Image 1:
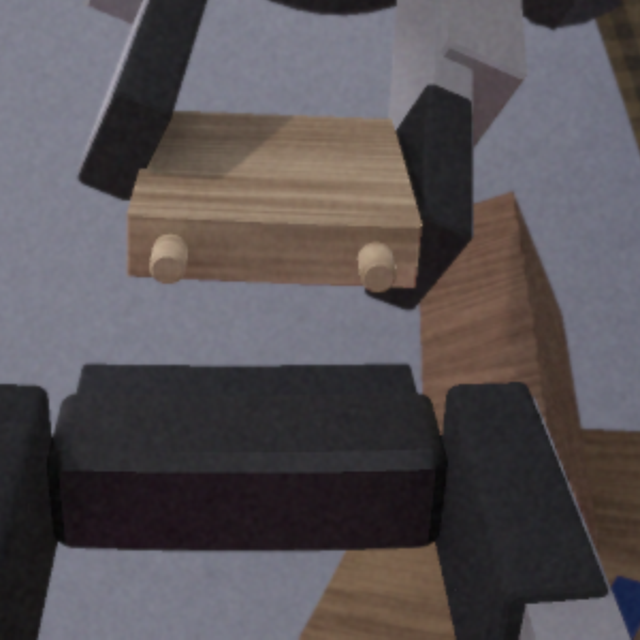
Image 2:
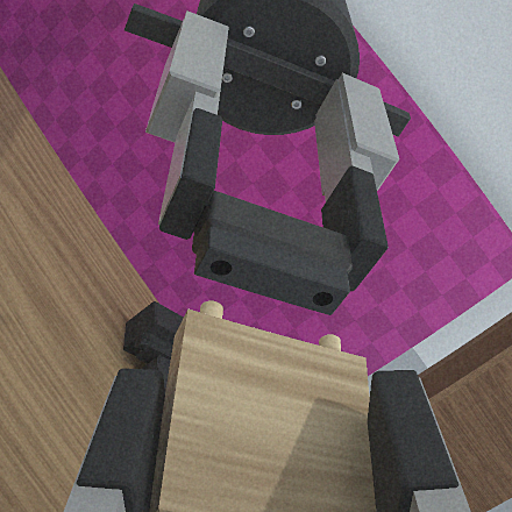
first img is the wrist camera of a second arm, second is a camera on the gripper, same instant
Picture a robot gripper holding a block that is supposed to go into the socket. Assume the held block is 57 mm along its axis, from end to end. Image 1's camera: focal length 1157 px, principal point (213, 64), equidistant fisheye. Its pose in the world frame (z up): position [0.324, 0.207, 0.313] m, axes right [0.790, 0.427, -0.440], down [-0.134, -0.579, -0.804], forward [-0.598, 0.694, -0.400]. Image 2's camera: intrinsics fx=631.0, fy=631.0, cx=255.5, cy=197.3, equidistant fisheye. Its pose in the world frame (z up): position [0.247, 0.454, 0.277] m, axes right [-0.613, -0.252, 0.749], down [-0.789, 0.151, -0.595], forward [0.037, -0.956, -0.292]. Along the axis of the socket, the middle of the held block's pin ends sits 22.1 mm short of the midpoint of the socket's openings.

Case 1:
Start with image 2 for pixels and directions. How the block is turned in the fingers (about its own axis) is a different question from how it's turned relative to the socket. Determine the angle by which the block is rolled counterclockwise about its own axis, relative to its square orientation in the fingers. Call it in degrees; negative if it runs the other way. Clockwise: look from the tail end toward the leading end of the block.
-21.7
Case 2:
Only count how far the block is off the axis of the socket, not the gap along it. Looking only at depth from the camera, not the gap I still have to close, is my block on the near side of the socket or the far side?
It's on the near side.
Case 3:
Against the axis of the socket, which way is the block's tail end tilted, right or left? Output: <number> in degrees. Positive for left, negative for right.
1.3
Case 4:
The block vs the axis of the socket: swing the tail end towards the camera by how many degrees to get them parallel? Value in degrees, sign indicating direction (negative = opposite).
-0.9
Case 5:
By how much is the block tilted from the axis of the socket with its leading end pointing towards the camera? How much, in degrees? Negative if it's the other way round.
-0.9
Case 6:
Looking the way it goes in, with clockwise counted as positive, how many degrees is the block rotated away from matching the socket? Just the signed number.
-2.0
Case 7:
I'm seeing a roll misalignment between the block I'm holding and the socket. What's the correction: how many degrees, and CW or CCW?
2.0° CW
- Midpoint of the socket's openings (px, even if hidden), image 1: (246, 402)
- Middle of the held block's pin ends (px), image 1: (273, 274)
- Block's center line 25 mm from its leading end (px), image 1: (273, 206)
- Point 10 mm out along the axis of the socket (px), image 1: (246, 363)
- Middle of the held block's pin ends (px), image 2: (272, 323)
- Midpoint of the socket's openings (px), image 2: (273, 284)
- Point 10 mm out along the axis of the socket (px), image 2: (273, 311)
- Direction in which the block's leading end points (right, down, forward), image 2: [0.04, -0.62, 0.78]
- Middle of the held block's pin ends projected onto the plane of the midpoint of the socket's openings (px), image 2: (272, 261)
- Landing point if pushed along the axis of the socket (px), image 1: (277, 350)
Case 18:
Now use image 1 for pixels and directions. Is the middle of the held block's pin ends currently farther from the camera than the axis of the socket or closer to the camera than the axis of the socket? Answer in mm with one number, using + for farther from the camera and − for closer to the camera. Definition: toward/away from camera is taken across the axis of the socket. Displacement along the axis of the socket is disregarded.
-8.1
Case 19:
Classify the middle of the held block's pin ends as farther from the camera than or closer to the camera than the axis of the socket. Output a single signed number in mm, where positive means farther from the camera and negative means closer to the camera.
-8.1
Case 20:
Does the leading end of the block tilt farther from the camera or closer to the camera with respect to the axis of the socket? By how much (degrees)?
0.2° farther
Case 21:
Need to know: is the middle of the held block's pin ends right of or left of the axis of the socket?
Right
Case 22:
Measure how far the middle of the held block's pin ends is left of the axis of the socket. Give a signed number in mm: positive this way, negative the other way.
-4.3
